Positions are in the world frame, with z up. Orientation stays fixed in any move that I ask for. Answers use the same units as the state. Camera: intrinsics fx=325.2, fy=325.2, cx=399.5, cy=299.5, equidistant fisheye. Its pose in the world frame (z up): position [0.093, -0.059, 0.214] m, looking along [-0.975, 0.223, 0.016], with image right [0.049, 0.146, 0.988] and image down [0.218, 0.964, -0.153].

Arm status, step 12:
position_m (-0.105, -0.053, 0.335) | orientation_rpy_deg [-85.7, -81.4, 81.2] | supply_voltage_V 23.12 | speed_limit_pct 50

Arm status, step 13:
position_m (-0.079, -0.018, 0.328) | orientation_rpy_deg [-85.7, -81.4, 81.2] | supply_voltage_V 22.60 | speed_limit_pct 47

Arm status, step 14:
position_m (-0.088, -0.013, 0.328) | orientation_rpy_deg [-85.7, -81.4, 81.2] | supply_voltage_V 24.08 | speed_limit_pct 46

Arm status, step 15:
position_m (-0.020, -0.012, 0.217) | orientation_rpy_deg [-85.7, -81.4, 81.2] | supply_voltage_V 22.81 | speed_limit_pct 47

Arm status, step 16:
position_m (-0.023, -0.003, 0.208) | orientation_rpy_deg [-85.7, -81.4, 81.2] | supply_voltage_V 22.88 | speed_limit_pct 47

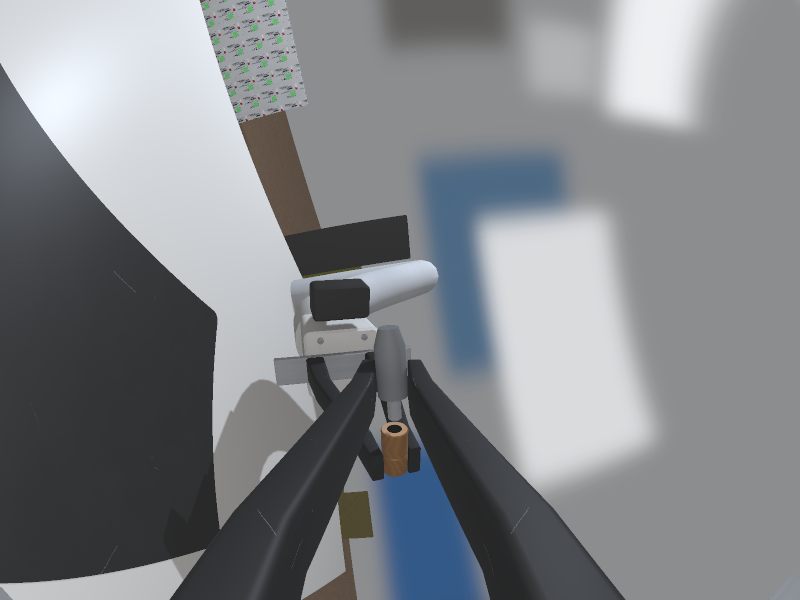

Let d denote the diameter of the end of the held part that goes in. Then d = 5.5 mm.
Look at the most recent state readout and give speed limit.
47%
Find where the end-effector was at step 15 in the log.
(-0.020, -0.012, 0.217)
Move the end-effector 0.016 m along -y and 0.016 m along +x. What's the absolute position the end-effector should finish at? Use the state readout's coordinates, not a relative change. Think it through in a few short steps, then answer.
Now at (-0.023, -0.003, 0.208)
Move by (0.016, -0.016, 0.000)
x: -0.023 + 0.016 = -0.007
y: -0.003 - 0.016 = -0.019
z: 0.208 + 0.000 = 0.208
=> (-0.007, -0.019, 0.208)
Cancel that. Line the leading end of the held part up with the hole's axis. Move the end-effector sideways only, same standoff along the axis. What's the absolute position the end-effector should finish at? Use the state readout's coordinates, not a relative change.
(-0.024, -0.003, 0.208)
